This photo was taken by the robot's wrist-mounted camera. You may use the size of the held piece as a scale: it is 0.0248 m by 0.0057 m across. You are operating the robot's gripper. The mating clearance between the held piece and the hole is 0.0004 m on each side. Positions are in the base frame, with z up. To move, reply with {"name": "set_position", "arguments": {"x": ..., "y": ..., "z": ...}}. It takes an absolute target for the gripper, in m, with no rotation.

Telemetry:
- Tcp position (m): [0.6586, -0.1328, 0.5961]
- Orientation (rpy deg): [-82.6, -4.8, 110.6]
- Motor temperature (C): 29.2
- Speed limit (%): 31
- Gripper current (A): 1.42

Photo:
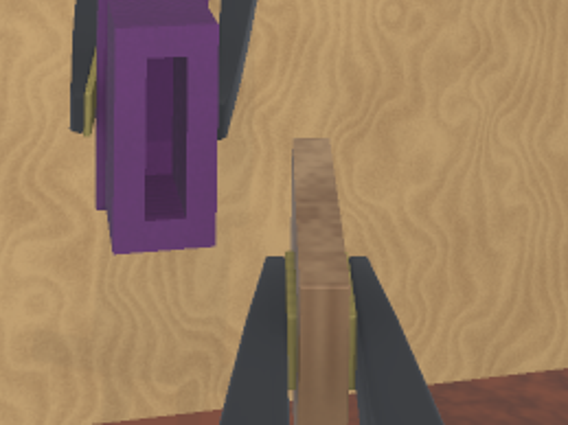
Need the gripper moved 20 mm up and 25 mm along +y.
{"name": "set_position", "arguments": {"x": 0.6586, "y": -0.1078, "z": 0.6161}}
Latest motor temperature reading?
29.2 C
